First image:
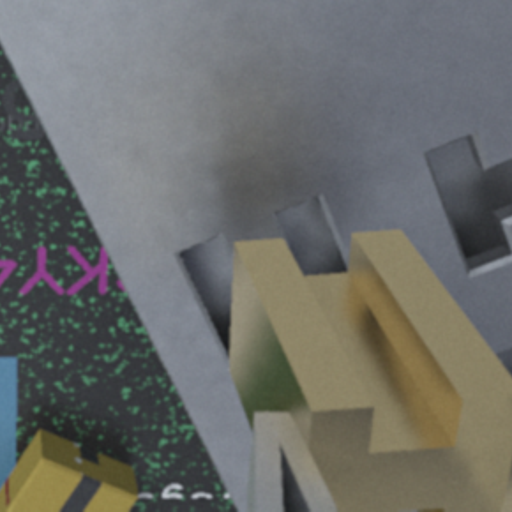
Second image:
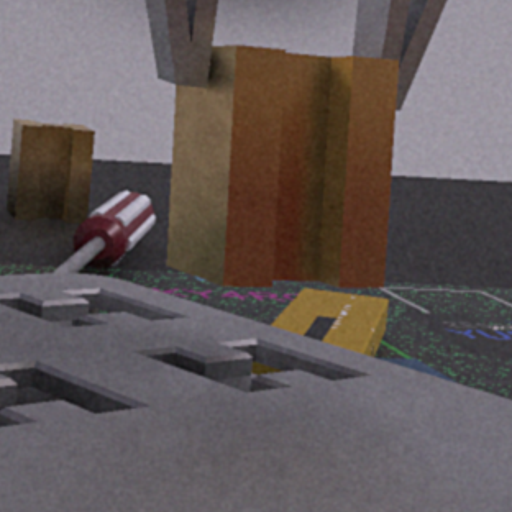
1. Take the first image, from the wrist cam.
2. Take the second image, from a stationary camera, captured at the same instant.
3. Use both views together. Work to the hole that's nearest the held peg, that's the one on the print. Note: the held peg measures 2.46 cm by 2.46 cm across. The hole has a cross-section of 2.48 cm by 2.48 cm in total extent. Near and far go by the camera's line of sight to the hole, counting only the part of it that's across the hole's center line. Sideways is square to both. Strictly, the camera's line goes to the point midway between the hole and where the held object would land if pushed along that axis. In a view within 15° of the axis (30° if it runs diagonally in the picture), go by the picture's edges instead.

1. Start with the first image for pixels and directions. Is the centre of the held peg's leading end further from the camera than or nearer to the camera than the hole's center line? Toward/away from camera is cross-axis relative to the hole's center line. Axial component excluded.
nearer
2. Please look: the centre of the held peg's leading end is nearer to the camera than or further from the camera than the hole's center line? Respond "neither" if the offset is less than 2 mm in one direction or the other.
nearer
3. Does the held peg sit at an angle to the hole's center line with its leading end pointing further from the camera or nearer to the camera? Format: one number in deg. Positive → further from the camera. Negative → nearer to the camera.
-4
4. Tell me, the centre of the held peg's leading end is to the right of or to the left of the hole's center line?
right
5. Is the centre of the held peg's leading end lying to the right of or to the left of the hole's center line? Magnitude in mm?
right, 4.0 mm
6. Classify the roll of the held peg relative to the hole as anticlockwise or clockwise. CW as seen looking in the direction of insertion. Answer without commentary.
clockwise
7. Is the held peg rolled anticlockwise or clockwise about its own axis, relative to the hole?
clockwise
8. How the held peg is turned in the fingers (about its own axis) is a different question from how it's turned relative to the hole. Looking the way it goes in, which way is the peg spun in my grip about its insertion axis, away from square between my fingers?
Counterclockwise
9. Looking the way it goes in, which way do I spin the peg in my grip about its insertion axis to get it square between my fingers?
Clockwise
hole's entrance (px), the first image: (273,284)
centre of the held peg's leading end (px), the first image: (311,302)
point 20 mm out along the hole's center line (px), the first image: (313,362)
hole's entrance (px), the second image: (252,363)
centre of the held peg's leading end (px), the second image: (272,276)
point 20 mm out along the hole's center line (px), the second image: (265,235)
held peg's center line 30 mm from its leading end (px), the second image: (284,72)
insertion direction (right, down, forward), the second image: [-0.12, 0.98, 0.15]
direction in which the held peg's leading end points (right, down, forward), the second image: [-0.07, 0.99, 0.10]
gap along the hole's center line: 15.0 mm
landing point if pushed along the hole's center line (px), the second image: (262,374)
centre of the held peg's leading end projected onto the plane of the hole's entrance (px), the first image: (282,248)
